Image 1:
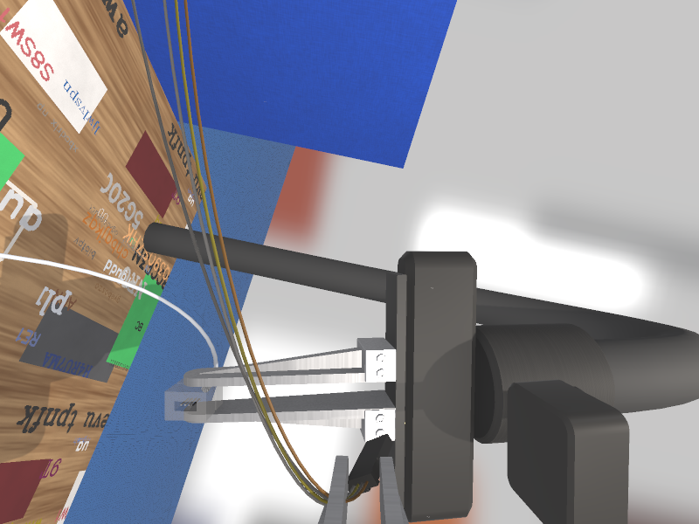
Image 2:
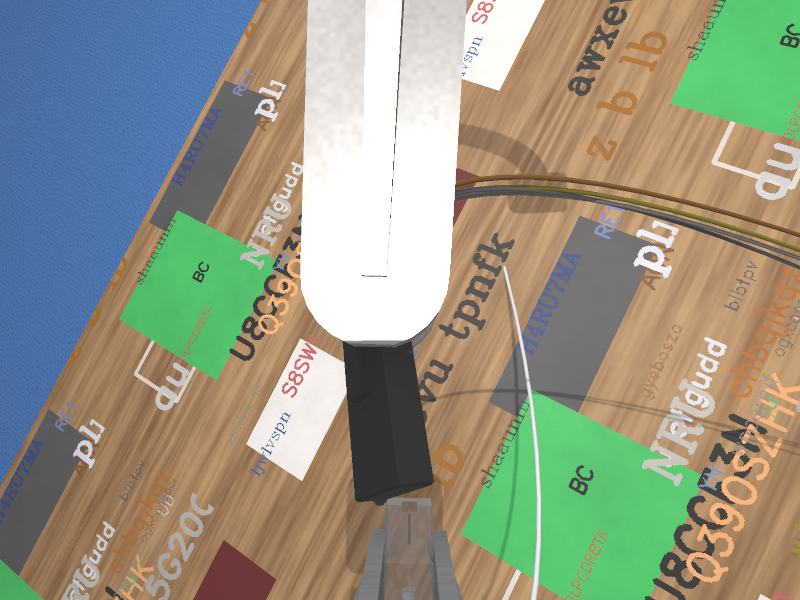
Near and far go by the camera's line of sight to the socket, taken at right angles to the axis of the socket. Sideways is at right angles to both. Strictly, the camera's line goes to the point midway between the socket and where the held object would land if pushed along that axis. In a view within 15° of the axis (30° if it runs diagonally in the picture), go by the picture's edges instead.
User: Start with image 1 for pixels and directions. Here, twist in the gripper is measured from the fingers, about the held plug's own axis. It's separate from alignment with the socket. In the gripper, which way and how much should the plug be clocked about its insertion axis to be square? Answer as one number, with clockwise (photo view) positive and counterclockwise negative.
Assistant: 33°
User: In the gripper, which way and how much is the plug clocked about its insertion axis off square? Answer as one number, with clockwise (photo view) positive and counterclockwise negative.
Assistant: -33°
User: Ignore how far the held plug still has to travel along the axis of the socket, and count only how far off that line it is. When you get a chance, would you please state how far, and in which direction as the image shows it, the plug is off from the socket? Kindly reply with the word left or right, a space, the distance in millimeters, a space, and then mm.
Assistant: right 86 mm
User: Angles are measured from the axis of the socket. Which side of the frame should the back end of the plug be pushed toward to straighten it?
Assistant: Right
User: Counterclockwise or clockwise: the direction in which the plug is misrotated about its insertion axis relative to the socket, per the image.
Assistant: counterclockwise
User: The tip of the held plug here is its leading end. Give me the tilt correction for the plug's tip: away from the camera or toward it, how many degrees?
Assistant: Away from the camera, 16°
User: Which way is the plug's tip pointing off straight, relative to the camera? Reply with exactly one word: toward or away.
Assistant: toward
